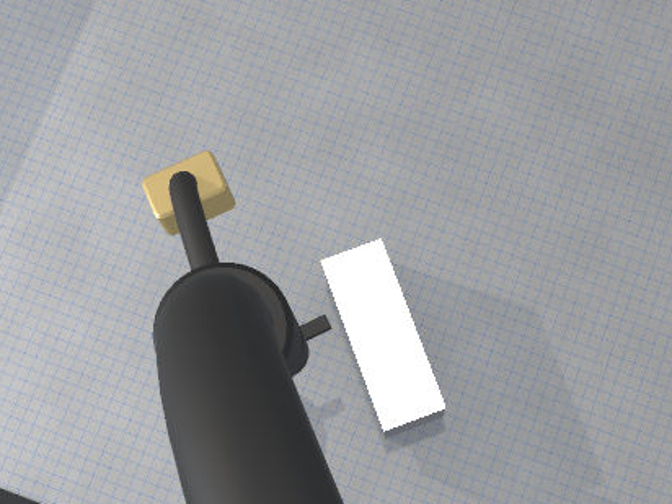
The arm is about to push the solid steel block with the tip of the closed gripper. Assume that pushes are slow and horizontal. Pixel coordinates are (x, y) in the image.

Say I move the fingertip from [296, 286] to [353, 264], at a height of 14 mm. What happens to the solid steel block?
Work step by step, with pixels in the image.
In the image, it goes mostly right.
The center of mass is at [383, 340].
The push's line passes above the center of mass.
Pushing right, above the center of mass, turns it clockwise.
Answer: It slides, and turns clockwise by about 25° (seen from above).
